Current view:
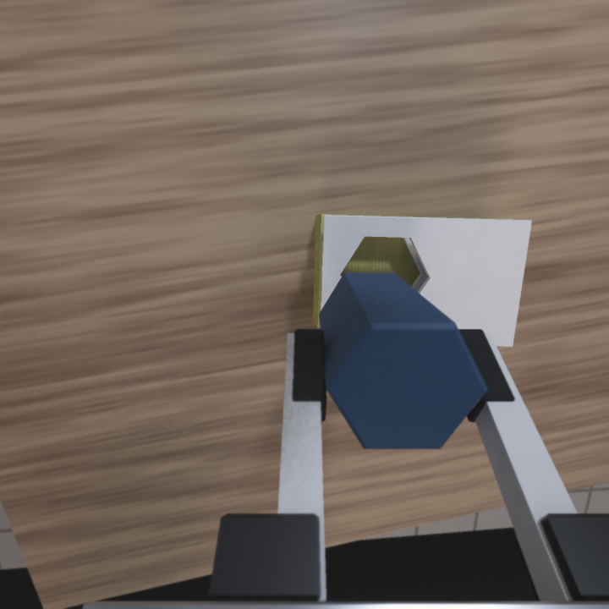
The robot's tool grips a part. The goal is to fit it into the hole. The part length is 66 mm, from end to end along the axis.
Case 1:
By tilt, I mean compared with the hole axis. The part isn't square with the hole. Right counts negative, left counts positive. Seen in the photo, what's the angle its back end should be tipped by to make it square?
3°
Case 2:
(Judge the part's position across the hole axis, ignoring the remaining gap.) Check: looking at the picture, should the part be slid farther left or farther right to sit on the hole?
Farther right
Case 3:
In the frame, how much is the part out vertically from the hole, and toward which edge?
13.0 mm, toward the bottom edge
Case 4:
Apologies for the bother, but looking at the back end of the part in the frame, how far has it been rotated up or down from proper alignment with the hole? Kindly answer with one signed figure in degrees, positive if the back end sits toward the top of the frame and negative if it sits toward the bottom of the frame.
-4°
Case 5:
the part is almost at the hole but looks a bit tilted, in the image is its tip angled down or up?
its tip is angled up.
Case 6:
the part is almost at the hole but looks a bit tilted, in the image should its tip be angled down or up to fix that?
its tip should be angled down.
